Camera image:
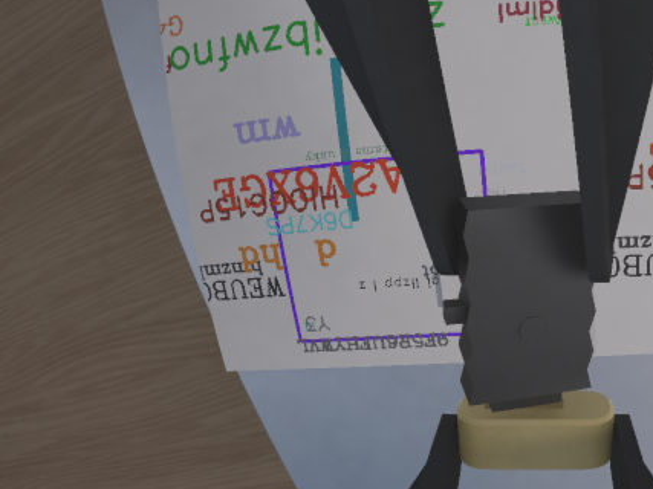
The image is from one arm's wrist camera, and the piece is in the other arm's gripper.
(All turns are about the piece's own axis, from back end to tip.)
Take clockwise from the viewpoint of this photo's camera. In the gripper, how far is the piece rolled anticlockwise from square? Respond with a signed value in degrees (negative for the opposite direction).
29
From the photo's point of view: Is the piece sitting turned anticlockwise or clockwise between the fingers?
anticlockwise
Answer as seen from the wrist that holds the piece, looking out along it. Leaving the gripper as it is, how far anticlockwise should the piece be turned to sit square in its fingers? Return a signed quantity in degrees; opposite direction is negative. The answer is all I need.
-29
